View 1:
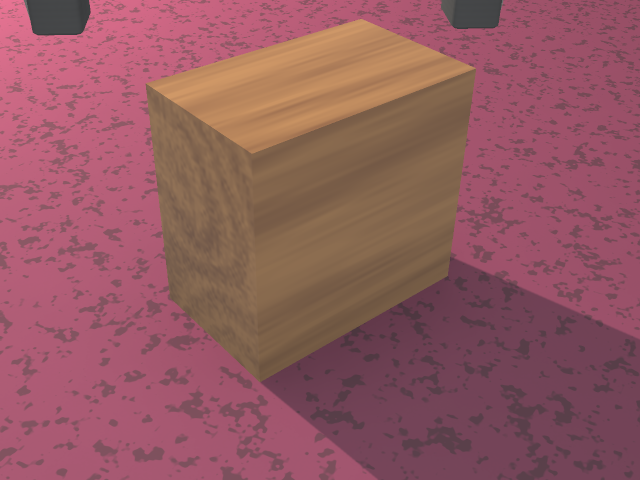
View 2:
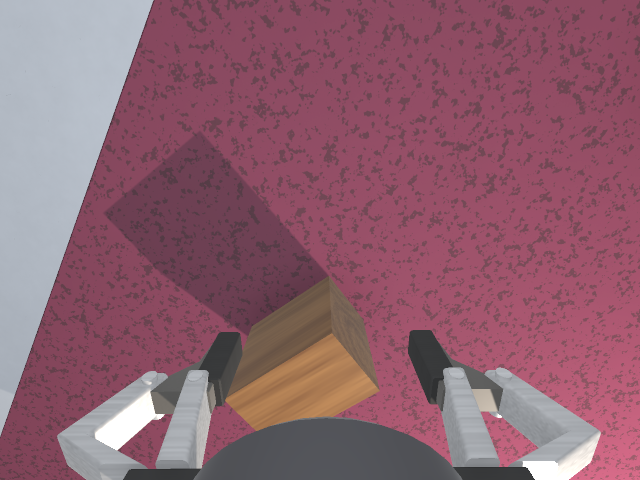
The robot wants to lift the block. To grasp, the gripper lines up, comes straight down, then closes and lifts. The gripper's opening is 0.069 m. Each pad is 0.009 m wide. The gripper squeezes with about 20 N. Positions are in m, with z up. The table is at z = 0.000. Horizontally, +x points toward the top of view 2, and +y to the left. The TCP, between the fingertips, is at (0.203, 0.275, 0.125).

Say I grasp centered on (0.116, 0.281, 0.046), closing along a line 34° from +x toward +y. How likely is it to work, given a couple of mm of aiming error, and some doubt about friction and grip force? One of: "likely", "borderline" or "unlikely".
unlikely
